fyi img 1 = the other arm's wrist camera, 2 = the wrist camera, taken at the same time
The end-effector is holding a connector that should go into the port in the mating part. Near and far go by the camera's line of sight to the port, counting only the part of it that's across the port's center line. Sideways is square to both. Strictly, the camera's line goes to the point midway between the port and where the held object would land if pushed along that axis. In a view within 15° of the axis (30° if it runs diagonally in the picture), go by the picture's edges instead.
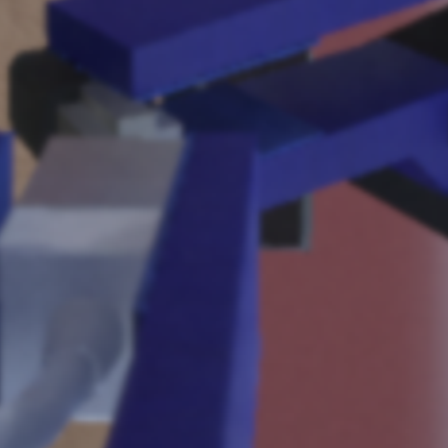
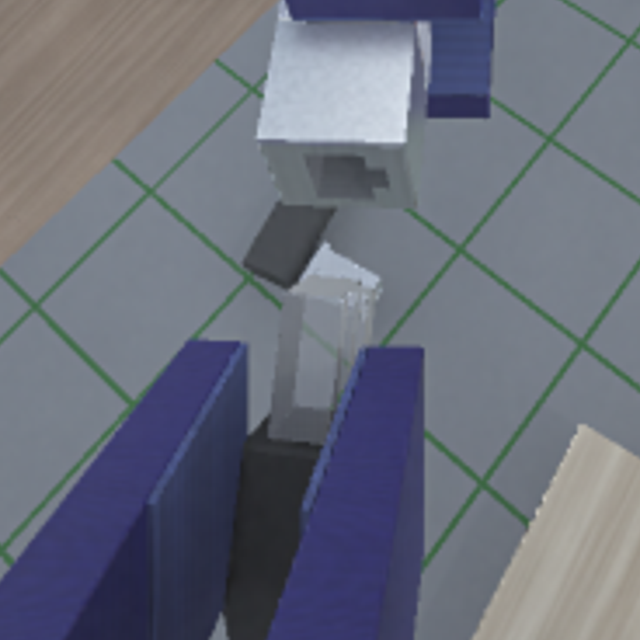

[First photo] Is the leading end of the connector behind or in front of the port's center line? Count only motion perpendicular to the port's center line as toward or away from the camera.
Behind
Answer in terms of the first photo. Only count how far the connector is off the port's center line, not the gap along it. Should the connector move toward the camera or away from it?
toward
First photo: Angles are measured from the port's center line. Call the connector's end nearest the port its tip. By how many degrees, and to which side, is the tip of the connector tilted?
26° to the right
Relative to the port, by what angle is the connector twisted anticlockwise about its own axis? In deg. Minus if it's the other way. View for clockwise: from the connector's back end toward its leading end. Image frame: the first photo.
0
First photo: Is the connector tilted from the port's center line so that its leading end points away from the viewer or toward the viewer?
Toward
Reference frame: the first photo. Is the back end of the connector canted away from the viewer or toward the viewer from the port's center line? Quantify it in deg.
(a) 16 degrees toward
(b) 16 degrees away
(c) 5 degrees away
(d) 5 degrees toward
b
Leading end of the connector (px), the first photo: x=138, y=162
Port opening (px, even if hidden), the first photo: x=131, y=210
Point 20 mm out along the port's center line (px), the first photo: x=159, y=131
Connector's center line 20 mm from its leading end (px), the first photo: x=88, y=112
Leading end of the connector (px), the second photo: x=324, y=285
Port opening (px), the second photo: x=340, y=177
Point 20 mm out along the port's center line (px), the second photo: x=317, y=352
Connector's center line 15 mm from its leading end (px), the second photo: x=309, y=427
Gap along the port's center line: 12.3 mm
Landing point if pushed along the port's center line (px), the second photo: x=338, y=182
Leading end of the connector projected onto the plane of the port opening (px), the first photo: x=118, y=213
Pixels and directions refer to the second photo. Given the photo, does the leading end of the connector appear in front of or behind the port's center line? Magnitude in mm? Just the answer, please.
1.4 mm behind
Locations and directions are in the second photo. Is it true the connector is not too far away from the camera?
No
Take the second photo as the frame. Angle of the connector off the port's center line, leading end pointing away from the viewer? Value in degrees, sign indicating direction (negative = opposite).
-30
